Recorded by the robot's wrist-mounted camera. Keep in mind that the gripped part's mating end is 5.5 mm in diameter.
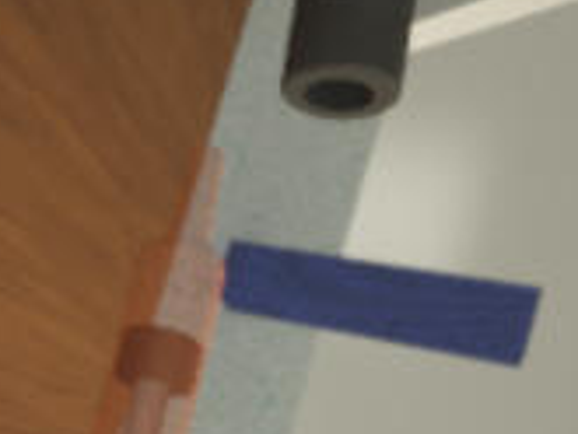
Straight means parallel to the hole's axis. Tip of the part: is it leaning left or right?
Right.
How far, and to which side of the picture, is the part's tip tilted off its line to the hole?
2° to the right
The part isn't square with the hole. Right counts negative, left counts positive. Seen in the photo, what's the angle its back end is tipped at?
2°
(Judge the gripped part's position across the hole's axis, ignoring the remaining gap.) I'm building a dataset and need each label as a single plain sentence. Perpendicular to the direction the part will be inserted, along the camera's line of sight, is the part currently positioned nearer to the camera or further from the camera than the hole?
It is positioned further from the camera.
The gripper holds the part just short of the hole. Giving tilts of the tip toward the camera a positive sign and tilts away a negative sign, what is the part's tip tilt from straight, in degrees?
-9°
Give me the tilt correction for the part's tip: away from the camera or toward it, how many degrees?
Toward the camera, 9°
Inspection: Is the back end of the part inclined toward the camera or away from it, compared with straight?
The back end is inclined 9° toward the camera.
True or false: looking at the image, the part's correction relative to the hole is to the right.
True
